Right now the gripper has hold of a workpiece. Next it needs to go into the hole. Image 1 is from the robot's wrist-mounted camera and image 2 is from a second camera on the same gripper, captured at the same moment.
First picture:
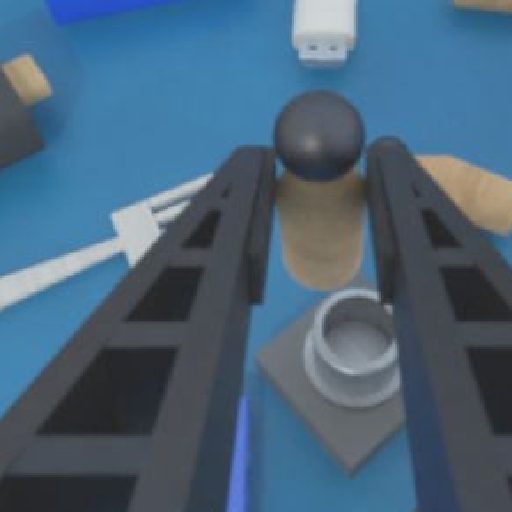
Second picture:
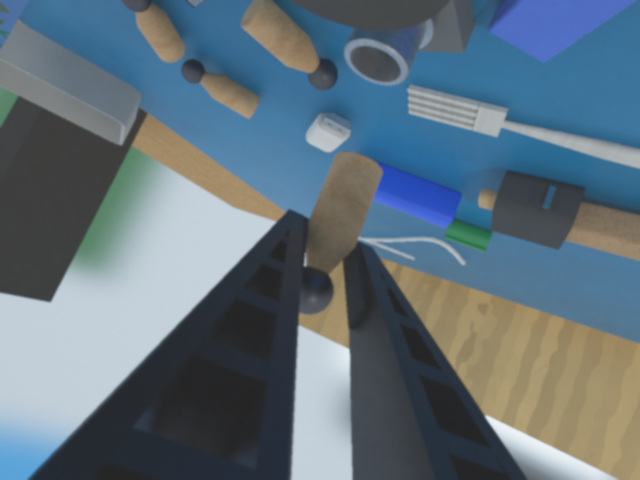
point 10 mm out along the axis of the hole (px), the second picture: x=361, y=96
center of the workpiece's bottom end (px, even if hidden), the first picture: x=322, y=254
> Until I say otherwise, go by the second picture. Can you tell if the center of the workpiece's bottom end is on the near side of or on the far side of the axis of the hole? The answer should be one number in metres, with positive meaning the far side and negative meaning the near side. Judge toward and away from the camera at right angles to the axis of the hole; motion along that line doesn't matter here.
+0.003
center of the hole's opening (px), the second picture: x=374, y=64
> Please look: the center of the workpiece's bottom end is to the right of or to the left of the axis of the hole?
right
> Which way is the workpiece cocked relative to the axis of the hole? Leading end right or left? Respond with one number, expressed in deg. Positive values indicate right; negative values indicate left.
-1
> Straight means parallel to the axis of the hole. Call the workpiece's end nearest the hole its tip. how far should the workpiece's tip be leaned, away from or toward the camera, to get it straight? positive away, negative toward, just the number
-4°
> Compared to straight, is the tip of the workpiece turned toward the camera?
No
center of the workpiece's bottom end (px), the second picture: x=359, y=163
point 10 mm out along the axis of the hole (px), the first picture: x=360, y=307
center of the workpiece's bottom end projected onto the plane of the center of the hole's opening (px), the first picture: x=322, y=317
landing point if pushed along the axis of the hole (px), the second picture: x=394, y=81
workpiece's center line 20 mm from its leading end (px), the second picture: x=333, y=230
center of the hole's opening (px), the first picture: x=358, y=328
